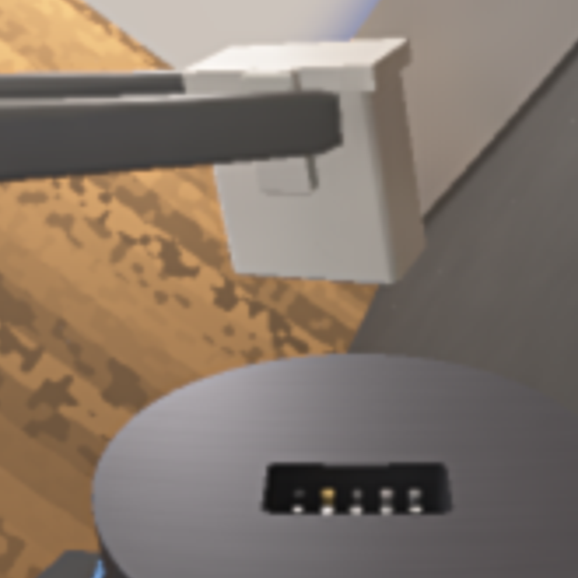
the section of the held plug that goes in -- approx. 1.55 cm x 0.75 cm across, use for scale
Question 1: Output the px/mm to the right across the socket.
11.8
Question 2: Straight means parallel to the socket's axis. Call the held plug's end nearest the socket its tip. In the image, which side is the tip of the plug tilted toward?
Right
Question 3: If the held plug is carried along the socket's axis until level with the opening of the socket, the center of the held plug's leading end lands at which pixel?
(331, 437)
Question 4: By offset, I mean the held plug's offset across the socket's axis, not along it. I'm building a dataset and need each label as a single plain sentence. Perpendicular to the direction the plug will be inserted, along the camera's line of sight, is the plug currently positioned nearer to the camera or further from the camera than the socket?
It is positioned further from the camera.
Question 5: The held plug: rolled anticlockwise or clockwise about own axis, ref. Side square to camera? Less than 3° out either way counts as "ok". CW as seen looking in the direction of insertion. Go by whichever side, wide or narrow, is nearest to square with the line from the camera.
clockwise
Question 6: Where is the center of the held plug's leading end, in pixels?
(329, 261)
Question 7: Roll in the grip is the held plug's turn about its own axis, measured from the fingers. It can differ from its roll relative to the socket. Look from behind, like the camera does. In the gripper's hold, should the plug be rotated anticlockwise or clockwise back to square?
It should be rotated anticlockwise by 25 degrees.
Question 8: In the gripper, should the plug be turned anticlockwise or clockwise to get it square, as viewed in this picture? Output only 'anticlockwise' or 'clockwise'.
anticlockwise
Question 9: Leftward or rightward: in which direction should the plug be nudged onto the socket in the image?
Rightward
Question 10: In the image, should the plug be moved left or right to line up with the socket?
Right
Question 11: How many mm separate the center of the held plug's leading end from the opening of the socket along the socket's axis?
18.2 mm
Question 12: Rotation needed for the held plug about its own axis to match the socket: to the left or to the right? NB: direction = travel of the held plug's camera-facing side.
right
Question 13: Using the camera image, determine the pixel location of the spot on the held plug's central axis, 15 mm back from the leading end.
(301, 97)
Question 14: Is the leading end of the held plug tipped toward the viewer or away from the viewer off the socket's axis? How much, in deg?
away, 2°
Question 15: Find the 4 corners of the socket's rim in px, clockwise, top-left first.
(267, 462), (446, 462), (454, 513), (259, 513)
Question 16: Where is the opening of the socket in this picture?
(357, 488)
